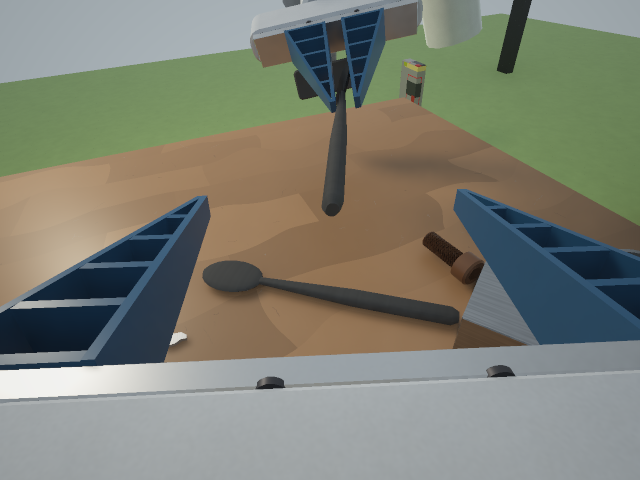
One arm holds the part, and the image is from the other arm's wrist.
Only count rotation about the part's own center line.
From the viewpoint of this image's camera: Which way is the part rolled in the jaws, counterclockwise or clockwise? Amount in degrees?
27° clockwise
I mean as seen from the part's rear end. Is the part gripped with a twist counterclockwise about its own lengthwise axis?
Yes
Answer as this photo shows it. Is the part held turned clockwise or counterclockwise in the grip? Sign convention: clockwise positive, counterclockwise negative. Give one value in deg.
27
